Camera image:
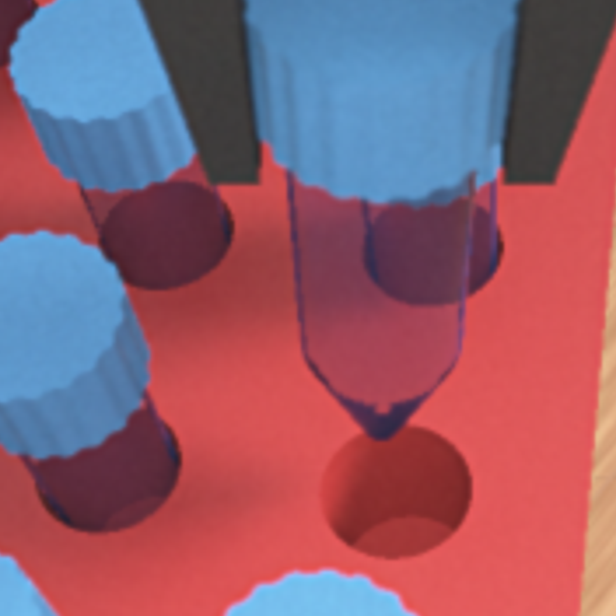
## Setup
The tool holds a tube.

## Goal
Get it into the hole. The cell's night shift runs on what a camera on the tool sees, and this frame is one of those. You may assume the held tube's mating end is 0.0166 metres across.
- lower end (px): (381,426)
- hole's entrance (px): (395,490)
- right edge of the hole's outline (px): (471,478)
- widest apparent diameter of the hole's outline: 154 px
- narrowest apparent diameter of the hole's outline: 134 px
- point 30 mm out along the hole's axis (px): (372,336)
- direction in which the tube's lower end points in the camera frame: [0.00, 0.45, 0.89]
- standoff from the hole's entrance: 9.5 mm
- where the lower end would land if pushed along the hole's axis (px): (388,469)
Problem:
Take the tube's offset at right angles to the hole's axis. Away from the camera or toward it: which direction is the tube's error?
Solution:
Away from the camera.
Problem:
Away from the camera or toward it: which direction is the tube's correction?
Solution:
Toward the camera.
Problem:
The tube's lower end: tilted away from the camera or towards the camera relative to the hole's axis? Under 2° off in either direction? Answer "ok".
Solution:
towards
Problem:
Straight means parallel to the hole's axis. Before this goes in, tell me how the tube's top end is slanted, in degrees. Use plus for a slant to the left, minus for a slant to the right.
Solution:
-5°
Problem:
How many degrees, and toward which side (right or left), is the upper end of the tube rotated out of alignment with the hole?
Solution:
5° to the right
